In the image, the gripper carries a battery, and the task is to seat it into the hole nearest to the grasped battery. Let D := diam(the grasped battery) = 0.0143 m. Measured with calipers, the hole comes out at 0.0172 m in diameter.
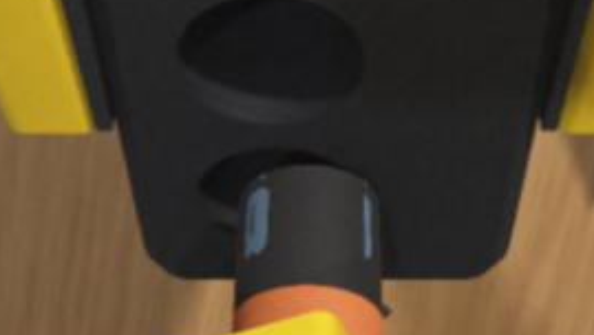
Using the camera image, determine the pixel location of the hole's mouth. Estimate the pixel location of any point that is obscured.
[278, 198]
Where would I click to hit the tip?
[309, 204]
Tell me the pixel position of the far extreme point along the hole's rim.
[277, 244]
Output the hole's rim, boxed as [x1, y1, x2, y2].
[195, 148, 359, 243]
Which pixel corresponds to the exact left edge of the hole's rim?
[195, 196]
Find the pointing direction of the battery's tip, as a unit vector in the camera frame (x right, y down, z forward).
[0.00, -0.78, 0.63]
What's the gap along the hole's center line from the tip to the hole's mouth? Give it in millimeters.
2 mm
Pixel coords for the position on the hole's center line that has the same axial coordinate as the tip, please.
[277, 212]
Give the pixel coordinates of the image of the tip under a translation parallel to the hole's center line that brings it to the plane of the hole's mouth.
[309, 190]
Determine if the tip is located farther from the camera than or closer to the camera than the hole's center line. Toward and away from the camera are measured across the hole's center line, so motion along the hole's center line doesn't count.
closer
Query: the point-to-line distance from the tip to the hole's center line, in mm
4 mm
